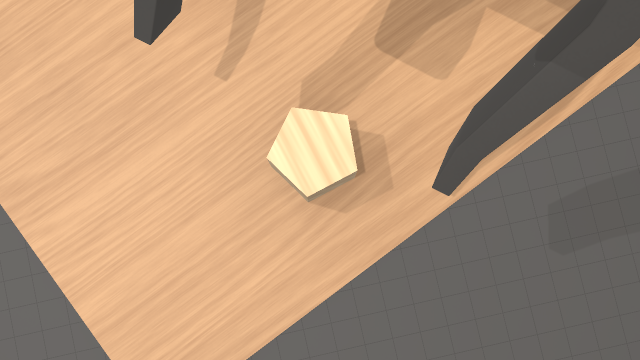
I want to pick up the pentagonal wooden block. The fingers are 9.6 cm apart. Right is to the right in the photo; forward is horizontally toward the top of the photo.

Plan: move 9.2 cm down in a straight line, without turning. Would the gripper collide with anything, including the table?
Yes.
